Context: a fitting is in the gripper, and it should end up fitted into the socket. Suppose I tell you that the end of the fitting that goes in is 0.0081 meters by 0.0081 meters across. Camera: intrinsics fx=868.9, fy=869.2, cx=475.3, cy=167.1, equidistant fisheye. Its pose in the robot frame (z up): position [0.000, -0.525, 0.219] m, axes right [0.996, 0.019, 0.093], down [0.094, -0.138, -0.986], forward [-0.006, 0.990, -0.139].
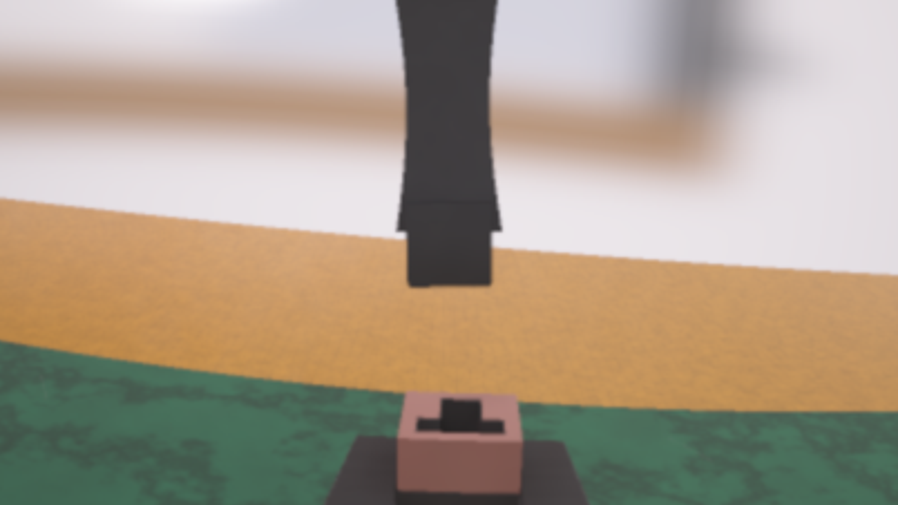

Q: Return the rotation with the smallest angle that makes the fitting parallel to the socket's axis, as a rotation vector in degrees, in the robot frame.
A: [-1, 2, 0]

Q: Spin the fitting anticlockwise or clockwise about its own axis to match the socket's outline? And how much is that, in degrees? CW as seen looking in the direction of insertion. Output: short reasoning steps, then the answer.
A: Across its tip, its midline runs from [412, 276] to [489, 276]
Matched to the socket, that would run from [412, 276] to [489, 276]
So it's rolled about 0°
Final answer: 0°

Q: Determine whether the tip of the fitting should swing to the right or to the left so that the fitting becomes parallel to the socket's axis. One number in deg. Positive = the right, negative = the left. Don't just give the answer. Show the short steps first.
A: Tip at [450, 276]
20 mm back along its center line: [448, 75]
If it were straight, that would be at [456, 75]
The difference has a component of 8.0 px to the left
At about 10.34 px/mm, that's 8.0 / 10.34 = 0.8 mm
Its rear end leans asin(0.8 / 20) = 2° that way, so its tip points to the right
Final answer: -2

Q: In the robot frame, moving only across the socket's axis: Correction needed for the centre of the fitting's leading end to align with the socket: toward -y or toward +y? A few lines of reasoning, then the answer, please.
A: Move to the right ≈ 1.4 mm, along [1.00, 0.03, 0.06]
Move further from the camera ≈ 4.6 mm, along [-0.03, 1.00, -0.01]
y: 1.4 × 0.03 + 4.6 × 1.0 = 4.6 mm
Final answer: +y

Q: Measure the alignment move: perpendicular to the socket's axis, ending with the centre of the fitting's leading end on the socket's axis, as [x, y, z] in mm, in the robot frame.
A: [1.3, 4.7, 0.1]

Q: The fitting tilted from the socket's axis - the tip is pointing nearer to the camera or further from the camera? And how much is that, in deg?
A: further, 1°

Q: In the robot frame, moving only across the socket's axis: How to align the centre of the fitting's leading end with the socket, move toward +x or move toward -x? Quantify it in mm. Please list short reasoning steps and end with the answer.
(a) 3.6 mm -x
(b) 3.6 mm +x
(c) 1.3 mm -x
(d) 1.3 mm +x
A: Move to the right ≈ 1.4 mm, along [1.00, 0.03, 0.06]
Move further from the camera ≈ 4.6 mm, along [-0.03, 1.00, -0.01]
x: 1.4 × 1.0 + 4.6 × -0.03 = 1.3 mm
Final answer: d

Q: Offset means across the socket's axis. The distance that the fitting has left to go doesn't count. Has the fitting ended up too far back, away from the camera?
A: No

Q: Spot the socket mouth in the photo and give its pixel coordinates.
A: [460, 415]

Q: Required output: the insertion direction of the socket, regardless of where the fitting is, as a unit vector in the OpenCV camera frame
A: [-0.03, 0.99, 0.13]

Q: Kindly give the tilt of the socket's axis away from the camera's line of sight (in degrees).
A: 66°

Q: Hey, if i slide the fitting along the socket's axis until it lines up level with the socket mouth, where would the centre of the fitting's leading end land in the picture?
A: [446, 432]
